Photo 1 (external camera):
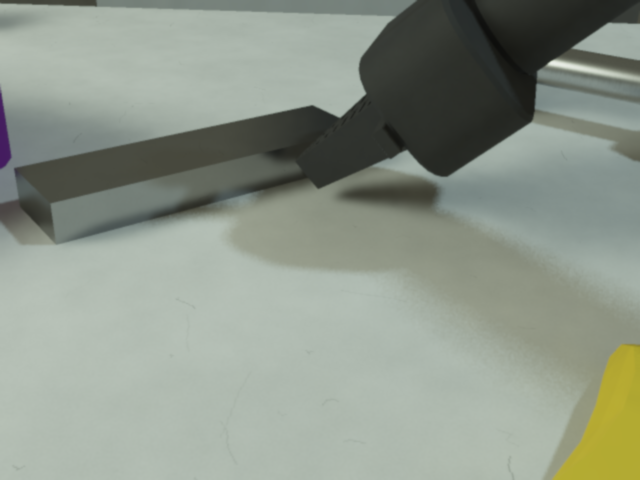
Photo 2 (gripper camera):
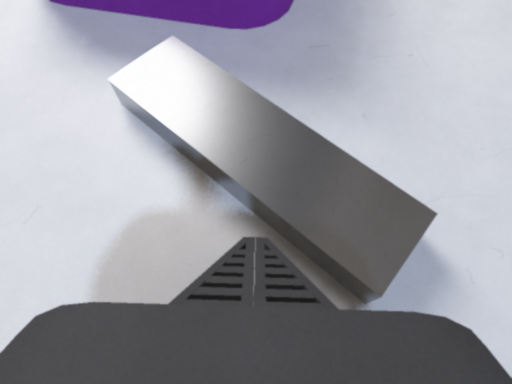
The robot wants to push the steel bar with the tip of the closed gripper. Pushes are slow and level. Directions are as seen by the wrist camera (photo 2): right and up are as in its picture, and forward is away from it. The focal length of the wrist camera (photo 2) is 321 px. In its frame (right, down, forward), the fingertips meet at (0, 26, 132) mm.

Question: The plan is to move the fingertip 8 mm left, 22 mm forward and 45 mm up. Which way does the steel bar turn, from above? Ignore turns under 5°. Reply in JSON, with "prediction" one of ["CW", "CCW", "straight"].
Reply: {"prediction": "straight"}

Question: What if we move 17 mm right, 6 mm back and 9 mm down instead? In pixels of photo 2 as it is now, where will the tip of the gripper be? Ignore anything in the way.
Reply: (299, 281)

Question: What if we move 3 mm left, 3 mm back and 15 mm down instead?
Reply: (248, 293)

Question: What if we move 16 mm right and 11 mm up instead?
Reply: (292, 229)

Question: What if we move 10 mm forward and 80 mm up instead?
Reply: (254, 69)

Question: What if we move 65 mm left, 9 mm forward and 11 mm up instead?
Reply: (106, 225)
